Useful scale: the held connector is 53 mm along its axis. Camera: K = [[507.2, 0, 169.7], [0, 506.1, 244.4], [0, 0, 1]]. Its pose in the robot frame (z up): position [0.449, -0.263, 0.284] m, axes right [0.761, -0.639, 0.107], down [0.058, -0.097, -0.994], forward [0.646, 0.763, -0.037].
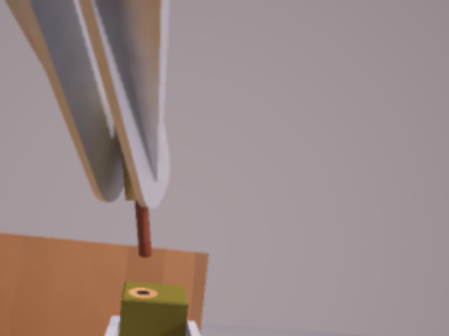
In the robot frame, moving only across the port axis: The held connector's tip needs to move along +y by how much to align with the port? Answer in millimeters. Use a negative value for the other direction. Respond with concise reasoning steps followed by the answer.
Move right ≈ 0.1 mm, along [0.79, -0.61, 0.03]
Move to the far side ≈ -2.2 mm, along [0.59, 0.78, 0.21]
y: 0.1 × -0.61 + -2.2 × 0.78 = -1.8 mm
Answer: -1.8

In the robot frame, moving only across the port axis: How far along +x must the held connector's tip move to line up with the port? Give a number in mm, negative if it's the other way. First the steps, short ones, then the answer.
Move right ≈ 0.1 mm, along [0.79, -0.61, 0.03]
Move to the far side ≈ -2.2 mm, along [0.59, 0.78, 0.21]
x: 0.1 × 0.79 + -2.2 × 0.59 = -1.2 mm
Answer: -1.2

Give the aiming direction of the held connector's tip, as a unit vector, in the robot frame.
[0.23, 0.00, -0.97]

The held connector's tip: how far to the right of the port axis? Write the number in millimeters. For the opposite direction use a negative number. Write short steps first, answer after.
Tip at (145, 256), port at (143, 292)
Gap along the axis ≈ 11.2 mm
Pushed straight in, it lands at (142, 290)
Its miss has a component of 0.3 px left
Scale that way ≈ 3.19 px/mm
Offset = 0.3 / 3.19 = 0.1 mm
Answer: -0.1

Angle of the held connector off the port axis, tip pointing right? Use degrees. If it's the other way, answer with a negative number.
9

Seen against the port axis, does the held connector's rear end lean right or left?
Left

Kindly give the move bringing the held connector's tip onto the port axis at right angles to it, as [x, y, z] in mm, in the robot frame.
[-1.2, -1.8, -0.5]

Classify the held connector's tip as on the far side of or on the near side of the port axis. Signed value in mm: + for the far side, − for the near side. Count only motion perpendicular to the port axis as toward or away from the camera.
2.2

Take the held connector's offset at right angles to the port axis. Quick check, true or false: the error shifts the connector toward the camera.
False

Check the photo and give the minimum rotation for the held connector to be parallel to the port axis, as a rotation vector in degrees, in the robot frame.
[8, 5, 2]

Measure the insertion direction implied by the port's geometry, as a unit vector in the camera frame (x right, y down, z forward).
[-0.09, 0.97, 0.25]

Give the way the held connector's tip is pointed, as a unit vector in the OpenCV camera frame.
[0.07, 0.98, 0.19]

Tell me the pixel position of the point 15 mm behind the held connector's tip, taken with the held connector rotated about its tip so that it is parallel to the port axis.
(149, 209)
